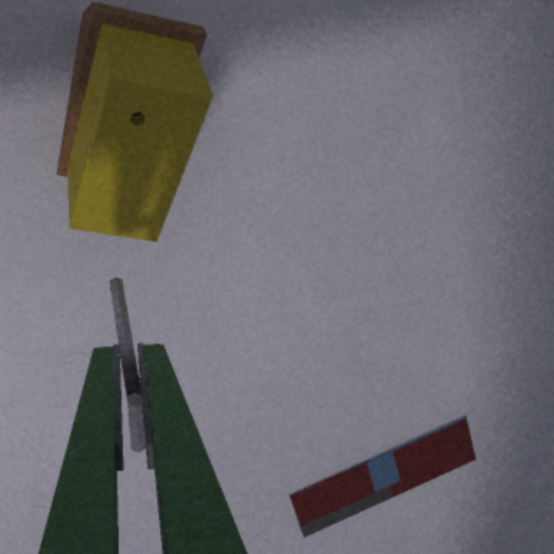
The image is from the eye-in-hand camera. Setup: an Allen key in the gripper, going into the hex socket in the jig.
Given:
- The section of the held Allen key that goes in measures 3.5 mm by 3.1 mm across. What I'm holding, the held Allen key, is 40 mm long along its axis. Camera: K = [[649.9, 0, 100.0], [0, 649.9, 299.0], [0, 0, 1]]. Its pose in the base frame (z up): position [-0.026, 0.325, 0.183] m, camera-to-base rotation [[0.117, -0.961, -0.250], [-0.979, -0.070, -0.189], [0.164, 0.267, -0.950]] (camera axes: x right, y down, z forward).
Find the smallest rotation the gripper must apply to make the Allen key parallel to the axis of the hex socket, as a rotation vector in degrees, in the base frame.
[-1, -4, 0]
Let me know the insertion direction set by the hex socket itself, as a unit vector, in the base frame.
[0.49, -0.03, -0.87]
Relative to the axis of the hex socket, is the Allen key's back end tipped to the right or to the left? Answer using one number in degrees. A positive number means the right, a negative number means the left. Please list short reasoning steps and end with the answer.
Tip at (115, 282)
30 mm back along its center line: (130, 375)
If it were straight, that would be at (126, 381)
The difference has a component of 5.2 px to the right
At about 4.86 px/mm, that's 5.2 / 4.86 = 1.1 mm
Its back end leans asin(1.1 / 30) = 2° that way, so its tip points to the left
So: 2
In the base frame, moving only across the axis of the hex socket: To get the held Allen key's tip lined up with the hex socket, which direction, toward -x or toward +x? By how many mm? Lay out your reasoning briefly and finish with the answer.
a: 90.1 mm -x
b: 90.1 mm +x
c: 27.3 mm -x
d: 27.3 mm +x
Move to the right ≈ 10.4 mm, along [0.27, -0.95, 0.18]
Move further from the camera ≈ -29.5 mm, along [-0.83, -0.32, -0.46]
x: 10.4 × 0.27 + -29.5 × -0.83 = 27.3 mm
So: d
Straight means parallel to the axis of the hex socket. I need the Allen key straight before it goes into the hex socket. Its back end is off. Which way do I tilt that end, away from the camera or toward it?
Away from the camera.
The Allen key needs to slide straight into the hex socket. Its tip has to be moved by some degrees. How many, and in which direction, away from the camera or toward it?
3 degrees, toward the camera.
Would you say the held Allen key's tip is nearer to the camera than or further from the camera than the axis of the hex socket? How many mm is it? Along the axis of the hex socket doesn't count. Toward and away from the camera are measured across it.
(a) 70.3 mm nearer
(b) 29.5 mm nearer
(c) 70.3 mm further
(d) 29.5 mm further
d
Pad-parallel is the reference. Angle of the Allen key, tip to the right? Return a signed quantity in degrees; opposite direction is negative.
-4
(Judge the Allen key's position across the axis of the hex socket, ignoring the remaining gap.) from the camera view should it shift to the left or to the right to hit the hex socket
to the right
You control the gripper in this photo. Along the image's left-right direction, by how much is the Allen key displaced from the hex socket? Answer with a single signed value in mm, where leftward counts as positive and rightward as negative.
+10.4 mm
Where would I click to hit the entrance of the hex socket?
(137, 118)
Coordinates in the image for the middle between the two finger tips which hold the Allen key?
(128, 354)
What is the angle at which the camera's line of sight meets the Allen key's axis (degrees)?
40
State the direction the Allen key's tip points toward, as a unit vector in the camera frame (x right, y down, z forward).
[-0.08, -0.66, 0.75]
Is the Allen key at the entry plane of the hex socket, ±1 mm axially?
no
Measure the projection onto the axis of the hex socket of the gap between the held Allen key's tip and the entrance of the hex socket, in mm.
21.9
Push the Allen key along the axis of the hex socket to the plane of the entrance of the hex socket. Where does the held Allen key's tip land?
(109, 225)
